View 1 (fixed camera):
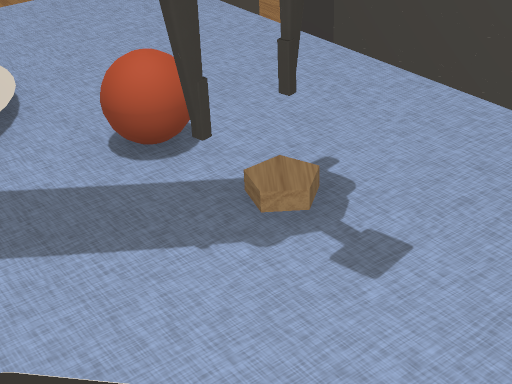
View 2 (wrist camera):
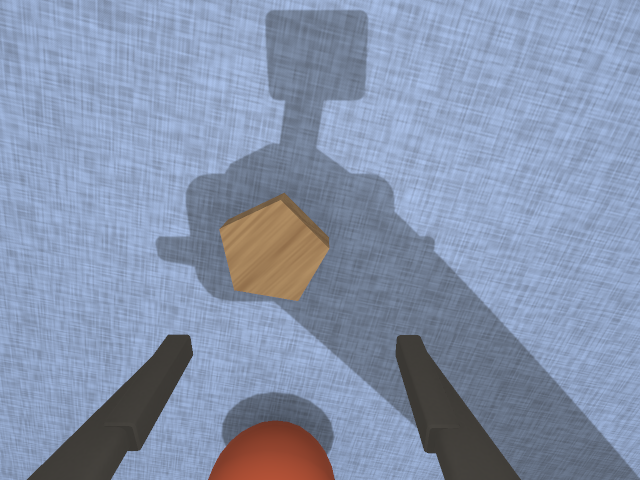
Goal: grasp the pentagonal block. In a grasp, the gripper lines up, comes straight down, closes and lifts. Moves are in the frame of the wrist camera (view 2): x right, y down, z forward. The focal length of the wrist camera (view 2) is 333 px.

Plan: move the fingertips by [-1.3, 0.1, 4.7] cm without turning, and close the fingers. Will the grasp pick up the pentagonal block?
No
